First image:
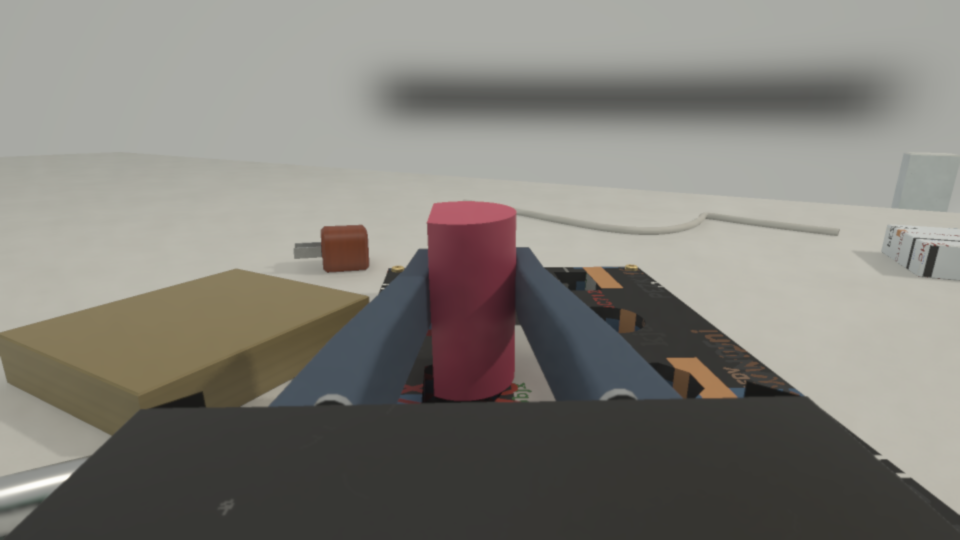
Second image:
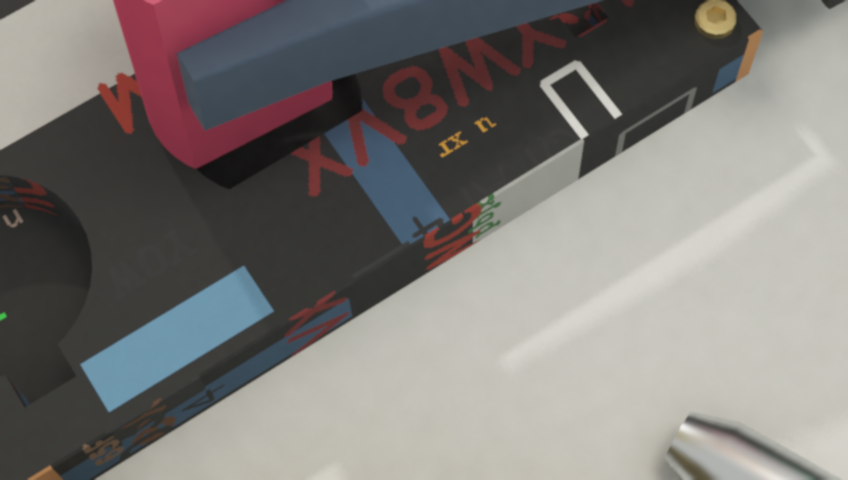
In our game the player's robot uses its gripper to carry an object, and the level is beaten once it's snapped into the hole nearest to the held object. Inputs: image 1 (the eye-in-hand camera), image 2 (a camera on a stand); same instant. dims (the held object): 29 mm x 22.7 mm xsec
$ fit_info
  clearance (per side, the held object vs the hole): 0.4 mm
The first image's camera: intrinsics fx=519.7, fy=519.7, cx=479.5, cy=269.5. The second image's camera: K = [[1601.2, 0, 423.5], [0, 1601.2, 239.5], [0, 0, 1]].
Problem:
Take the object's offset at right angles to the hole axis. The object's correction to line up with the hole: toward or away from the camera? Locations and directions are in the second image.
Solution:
Toward
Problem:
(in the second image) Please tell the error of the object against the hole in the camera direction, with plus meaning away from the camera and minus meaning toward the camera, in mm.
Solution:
+2.8 mm
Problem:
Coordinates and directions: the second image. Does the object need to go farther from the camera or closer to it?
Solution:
Closer to the camera, by 2.8 mm.
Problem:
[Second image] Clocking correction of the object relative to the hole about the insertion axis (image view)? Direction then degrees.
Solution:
CCW 3 deg
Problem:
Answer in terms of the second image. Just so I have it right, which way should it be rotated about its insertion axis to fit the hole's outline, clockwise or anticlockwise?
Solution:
Anticlockwise
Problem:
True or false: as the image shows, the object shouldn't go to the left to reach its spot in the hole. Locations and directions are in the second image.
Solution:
True
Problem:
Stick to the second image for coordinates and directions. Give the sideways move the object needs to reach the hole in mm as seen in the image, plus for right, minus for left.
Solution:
+3.7 mm
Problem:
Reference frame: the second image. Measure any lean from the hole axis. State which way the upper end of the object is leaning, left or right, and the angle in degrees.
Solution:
Right, 3 degrees
